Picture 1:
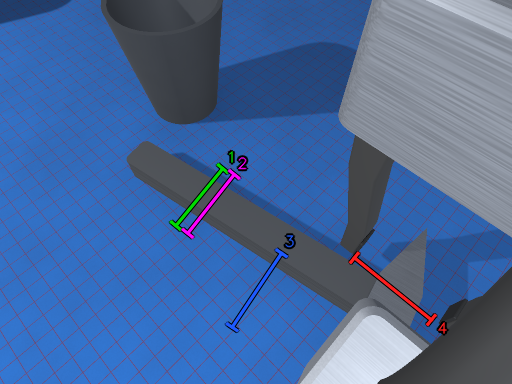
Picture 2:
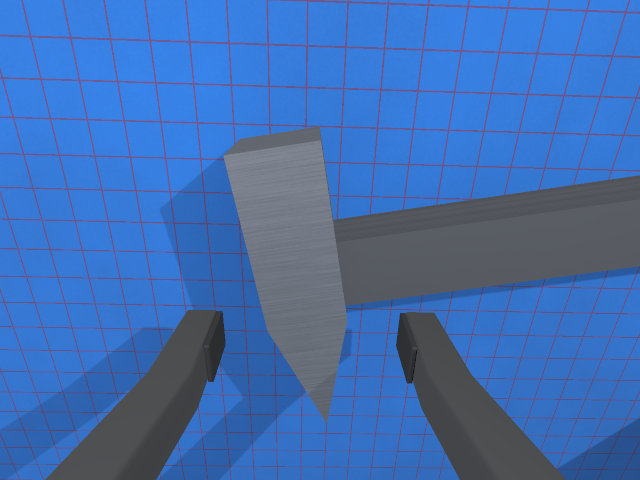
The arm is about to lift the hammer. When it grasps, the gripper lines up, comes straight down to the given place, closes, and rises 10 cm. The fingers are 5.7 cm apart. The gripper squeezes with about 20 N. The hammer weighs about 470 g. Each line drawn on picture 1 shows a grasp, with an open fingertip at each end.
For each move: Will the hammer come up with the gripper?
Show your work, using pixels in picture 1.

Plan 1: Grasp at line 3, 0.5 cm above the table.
Open fingertips: (232, 327) and (281, 253)
Way in: a finger hits the hammer at (276, 238).
Answer: No
